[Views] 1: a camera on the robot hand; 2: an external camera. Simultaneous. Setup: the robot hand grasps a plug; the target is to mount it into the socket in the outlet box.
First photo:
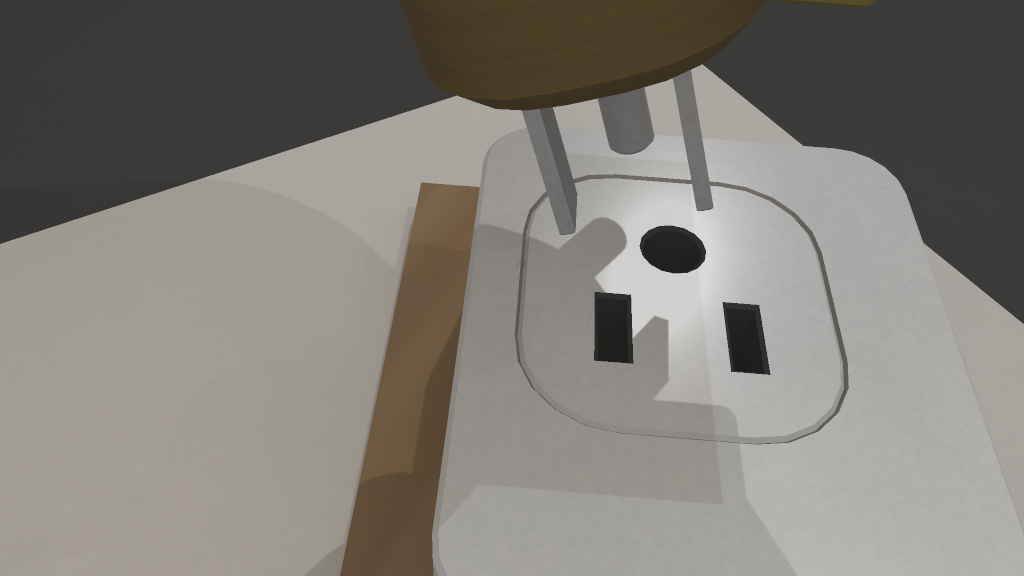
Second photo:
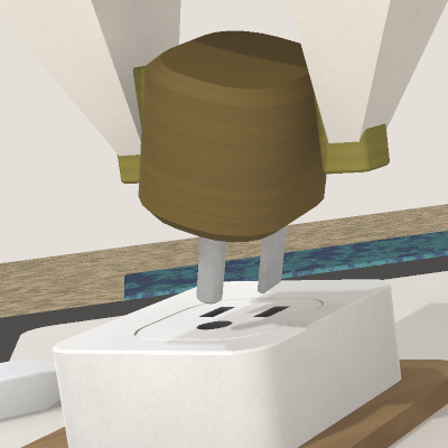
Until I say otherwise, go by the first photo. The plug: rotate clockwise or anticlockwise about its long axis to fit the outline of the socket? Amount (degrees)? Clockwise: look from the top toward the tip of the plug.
0 deg
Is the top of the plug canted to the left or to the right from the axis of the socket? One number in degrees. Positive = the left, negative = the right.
20
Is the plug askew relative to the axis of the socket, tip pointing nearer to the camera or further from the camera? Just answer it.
nearer
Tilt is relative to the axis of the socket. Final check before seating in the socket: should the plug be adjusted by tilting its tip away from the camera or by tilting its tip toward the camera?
It should be adjusted by tilting its tip 4° away from the camera.
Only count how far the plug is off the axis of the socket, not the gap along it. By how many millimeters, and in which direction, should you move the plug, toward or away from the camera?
7 mm toward the camera
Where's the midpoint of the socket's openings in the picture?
(676, 291)
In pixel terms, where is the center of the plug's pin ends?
(633, 175)
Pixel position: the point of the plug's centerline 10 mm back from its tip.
(613, 86)
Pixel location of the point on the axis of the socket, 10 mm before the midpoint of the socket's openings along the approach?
(696, 220)
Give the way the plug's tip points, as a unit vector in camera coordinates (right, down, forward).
[0.28, 0.75, 0.60]
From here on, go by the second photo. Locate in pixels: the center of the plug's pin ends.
(226, 287)
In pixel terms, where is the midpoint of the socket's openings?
(230, 317)
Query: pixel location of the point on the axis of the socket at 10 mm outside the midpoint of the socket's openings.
(223, 267)
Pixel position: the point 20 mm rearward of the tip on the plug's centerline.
(234, 190)
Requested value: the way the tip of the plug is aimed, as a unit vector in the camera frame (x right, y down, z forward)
[-0.14, 0.88, 0.46]
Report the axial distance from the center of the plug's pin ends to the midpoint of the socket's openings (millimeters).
8 mm
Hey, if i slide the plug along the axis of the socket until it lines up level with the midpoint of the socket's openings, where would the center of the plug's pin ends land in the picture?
(231, 327)
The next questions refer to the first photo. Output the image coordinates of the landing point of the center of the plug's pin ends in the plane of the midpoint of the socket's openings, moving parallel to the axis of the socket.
(622, 230)
